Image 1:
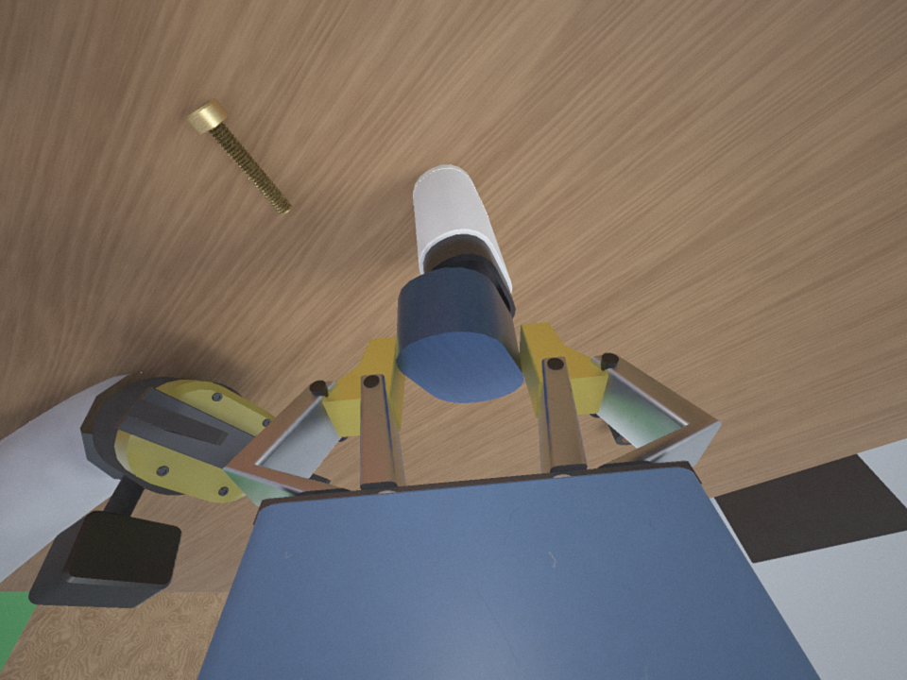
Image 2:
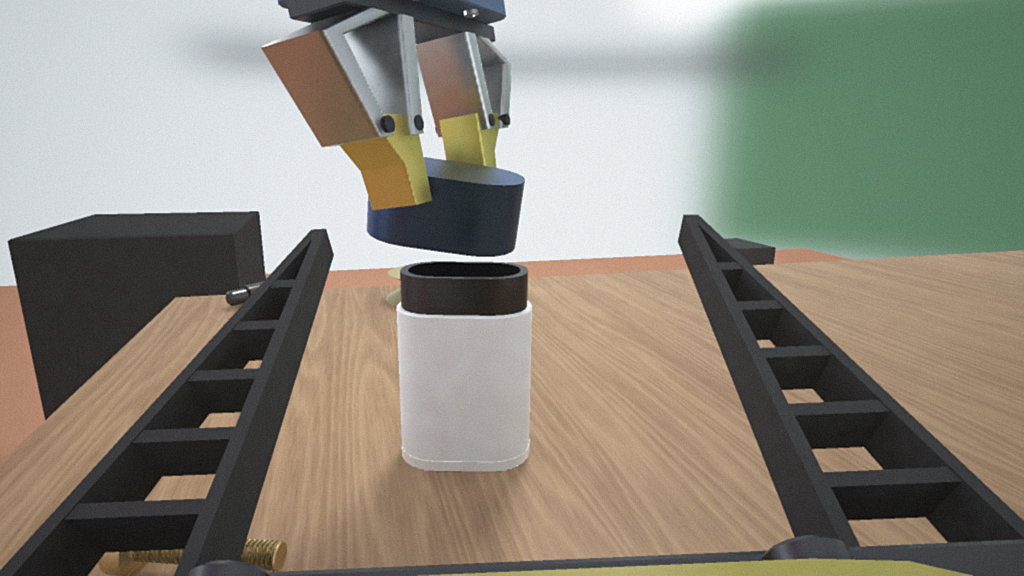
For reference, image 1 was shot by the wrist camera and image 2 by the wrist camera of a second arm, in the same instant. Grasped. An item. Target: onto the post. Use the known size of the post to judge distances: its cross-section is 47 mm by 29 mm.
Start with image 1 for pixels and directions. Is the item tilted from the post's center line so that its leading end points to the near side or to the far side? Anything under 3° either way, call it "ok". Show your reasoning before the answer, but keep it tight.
Leading end at (459, 315)
20 mm back along its center line: (463, 362)
If it were straight, that would be at (466, 357)
The difference has a component of 5.6 px to the far side
At about 1.82 px/mm, that's 5.6 / 1.82 = 3.1 mm
Its back end leans asin(3.1 / 20) = 9° that way, so its leading end points to the near side
Answer: Near side

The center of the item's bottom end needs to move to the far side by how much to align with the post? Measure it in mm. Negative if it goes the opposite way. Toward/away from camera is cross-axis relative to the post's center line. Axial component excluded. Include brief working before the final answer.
Image 1: leading end at (459, 315), post at (472, 300)
Image 2: leading end at (442, 237), post at (464, 269)
Let g be the gap along the axis, d the offset away from image 1's camera, and s the offset to the right in image 1
s ≈ -6.2 mm
In image 1 it looks 4.1 mm out along the axis: 0.68 g + 0.73 d + 0.02 s = 4.1
In image 2 it looks 11.6 mm out along the axis: 0.98 g - 0.08 d + 0.2 s = 11.6
Solving: g = 12.6 mm, d = -6.0 mm
Answer: 6.0

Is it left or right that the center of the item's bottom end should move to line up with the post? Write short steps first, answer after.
Leading end at (459, 315), post at (472, 300)
Gap along the axis ≈ 12.6 mm
Pushed straight on, it lands at (455, 293)
Its miss has a component of 15.5 px left
Scale that way ≈ 2.49 px/mm
Offset = 15.5 / 2.49 = 6.2 mm
Answer: Right

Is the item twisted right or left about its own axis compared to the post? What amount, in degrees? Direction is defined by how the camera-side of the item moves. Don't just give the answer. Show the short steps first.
Across its leading end, its midline runs from (418, 328) to (503, 301)
Matched to the post, that would run from (419, 328) to (503, 300)
So it's rolled about 1° right
Answer: 1° right

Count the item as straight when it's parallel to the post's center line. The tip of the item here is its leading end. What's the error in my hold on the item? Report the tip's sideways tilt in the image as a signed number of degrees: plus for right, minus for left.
5°

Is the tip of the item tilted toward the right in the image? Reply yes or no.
yes

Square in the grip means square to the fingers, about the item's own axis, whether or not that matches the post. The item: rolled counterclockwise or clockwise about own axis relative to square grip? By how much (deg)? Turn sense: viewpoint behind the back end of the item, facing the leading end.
21° counterclockwise

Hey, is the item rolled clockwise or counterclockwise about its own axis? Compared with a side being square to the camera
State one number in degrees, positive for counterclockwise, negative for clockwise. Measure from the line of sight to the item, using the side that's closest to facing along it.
21
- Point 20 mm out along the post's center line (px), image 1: (480, 336)
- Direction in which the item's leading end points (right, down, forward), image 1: [-0.06, -0.84, 0.54]
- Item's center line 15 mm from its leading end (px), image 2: (446, 195)
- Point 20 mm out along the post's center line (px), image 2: (464, 215)
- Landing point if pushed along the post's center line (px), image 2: (443, 271)
